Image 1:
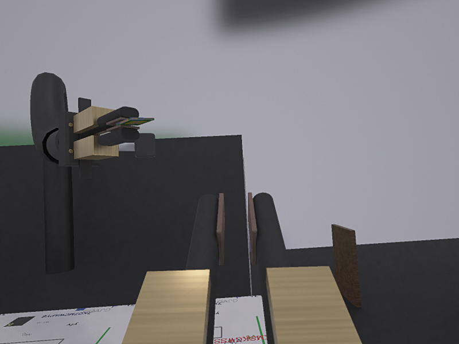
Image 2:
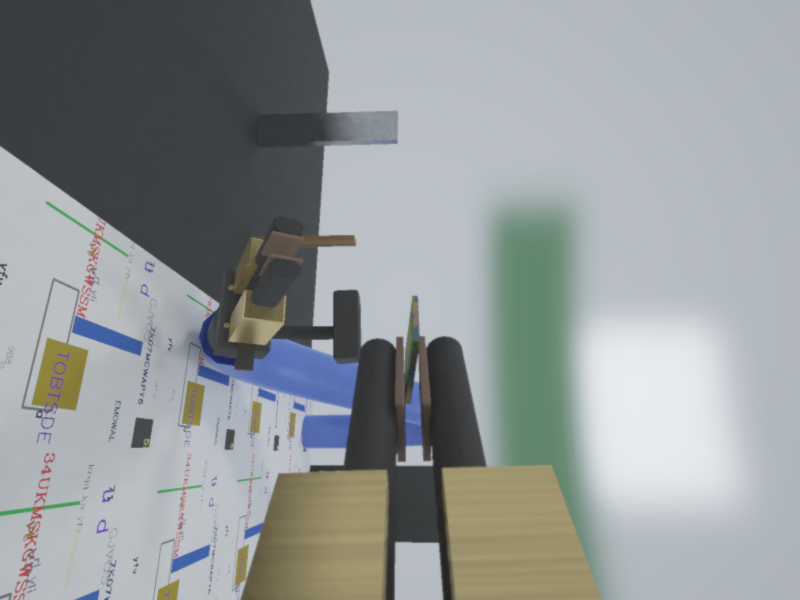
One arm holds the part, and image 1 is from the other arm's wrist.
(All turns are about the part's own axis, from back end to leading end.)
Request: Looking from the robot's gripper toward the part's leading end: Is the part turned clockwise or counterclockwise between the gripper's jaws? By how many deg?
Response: Clockwise, 8°
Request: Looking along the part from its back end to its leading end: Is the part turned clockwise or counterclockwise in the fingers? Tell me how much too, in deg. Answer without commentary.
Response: Clockwise, 8°
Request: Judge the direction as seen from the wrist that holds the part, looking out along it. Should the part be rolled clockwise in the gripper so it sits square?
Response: No
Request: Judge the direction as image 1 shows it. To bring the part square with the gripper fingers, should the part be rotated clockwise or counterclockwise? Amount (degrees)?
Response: Clockwise, 8°
